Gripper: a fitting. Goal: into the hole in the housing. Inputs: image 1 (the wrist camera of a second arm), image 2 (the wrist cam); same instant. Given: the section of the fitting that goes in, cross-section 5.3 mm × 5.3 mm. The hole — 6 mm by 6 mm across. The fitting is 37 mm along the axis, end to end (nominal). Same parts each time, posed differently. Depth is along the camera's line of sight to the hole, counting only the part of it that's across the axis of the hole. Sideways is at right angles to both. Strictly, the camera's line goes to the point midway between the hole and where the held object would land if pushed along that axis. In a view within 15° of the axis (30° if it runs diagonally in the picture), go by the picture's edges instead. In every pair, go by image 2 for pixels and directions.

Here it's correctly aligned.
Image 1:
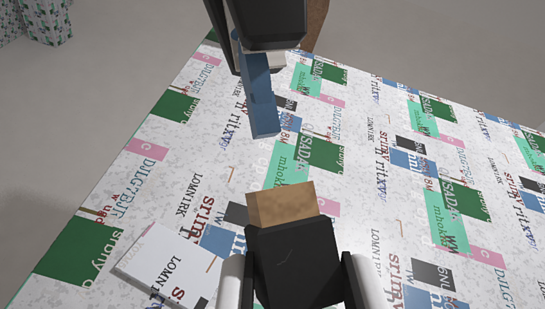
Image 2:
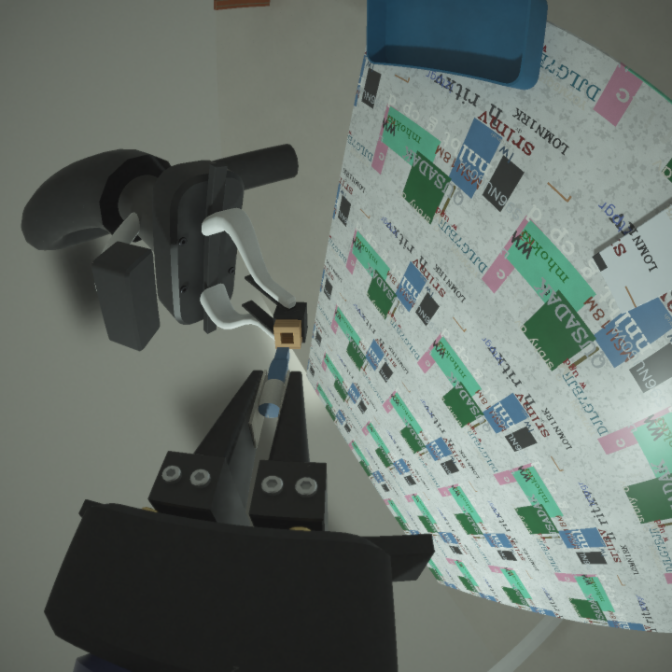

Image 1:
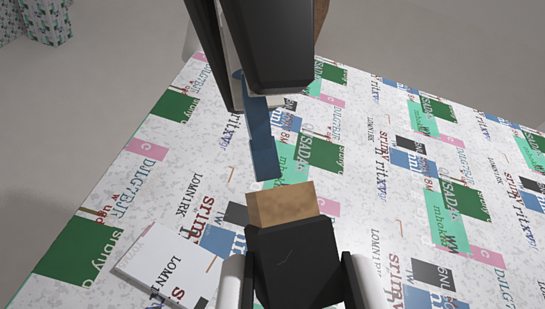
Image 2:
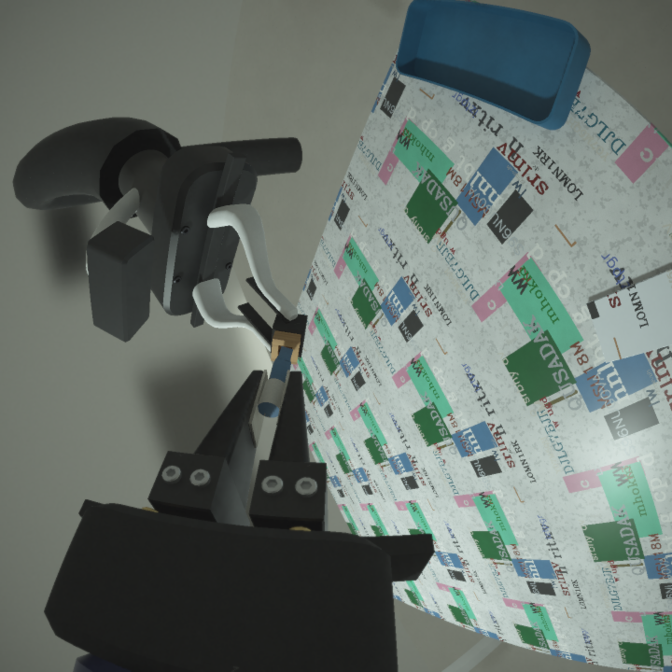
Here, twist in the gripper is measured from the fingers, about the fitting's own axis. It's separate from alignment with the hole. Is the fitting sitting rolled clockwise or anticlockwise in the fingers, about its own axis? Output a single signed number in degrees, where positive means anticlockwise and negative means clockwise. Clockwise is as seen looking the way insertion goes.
-18

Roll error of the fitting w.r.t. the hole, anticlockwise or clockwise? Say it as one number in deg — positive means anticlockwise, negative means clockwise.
-9

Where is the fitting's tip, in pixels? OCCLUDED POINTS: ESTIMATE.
(286, 352)

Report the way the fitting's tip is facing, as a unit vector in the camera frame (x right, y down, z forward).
[0.05, -0.53, 0.85]

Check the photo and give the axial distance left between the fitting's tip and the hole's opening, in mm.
1.9 mm

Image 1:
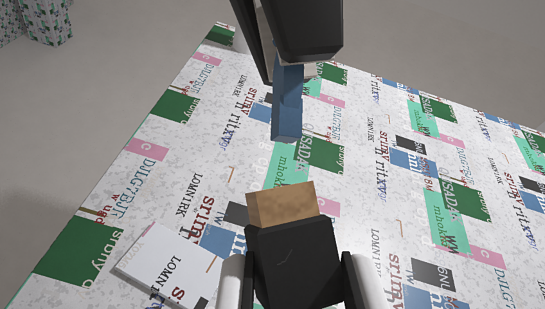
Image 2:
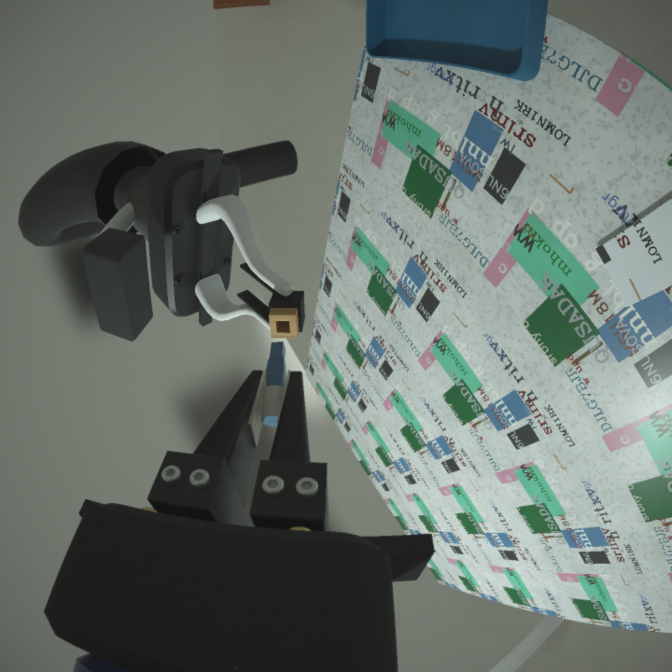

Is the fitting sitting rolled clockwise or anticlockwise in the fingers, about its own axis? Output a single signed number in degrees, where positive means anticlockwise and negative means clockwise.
+5

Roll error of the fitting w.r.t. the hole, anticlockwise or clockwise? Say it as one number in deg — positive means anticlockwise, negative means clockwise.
+6

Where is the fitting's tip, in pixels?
(278, 345)

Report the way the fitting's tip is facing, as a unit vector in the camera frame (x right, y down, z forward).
[-0.05, -0.73, 0.68]

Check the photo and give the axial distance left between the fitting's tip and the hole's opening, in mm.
9.7 mm

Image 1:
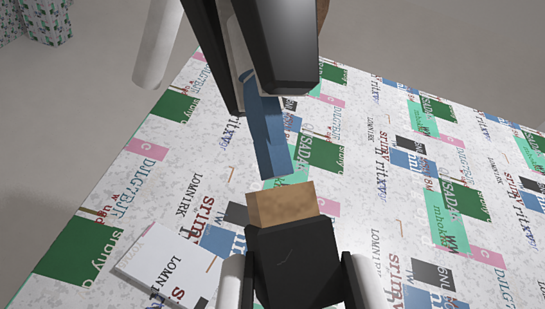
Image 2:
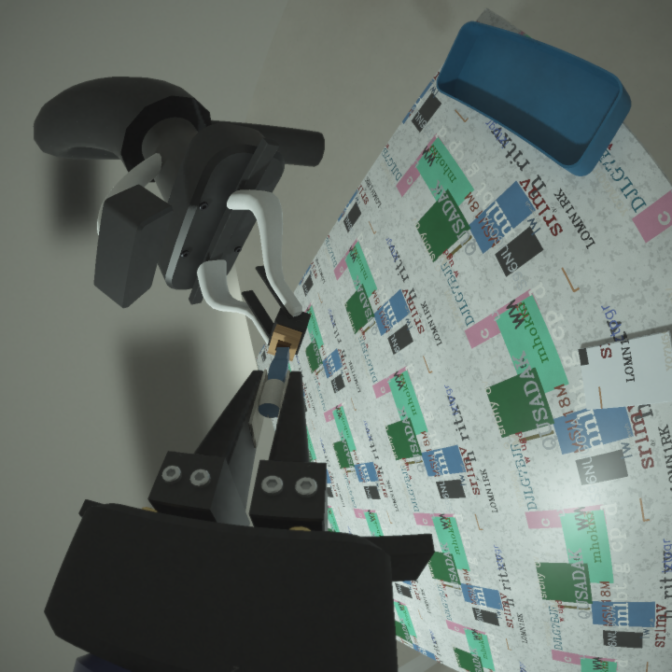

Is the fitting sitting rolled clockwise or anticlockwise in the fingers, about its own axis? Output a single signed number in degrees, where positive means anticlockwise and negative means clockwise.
0

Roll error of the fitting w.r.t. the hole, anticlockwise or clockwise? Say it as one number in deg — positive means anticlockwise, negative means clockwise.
+19

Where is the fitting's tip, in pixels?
(283, 351)

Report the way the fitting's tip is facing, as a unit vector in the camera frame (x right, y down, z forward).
[0.01, -0.54, 0.84]

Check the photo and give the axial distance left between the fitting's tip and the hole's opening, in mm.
2.1 mm

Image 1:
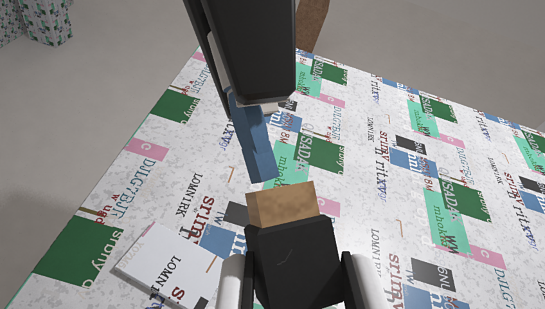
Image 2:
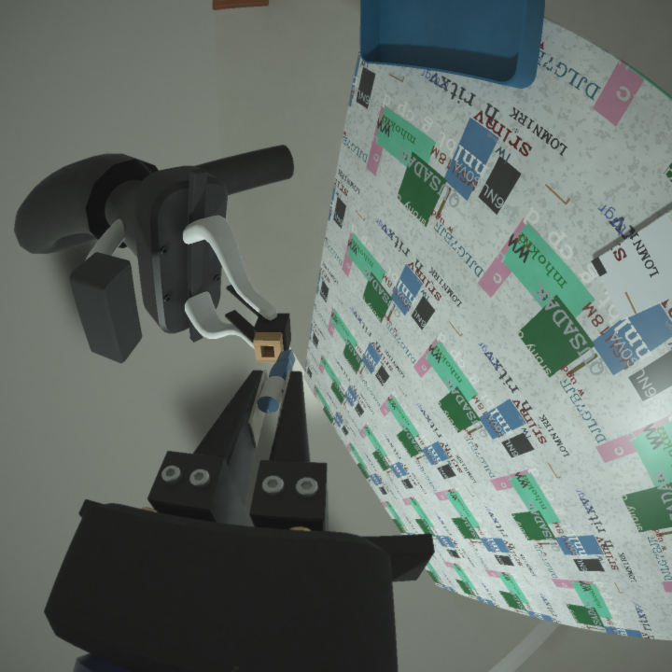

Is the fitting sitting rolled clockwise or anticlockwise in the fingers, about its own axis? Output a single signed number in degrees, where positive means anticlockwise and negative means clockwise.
+17

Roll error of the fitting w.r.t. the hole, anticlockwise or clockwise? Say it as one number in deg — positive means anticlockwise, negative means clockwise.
+17

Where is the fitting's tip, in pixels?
(288, 355)

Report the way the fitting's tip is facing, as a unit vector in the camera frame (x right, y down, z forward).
[0.07, -0.44, 0.90]

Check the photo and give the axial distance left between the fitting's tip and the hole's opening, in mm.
2.1 mm
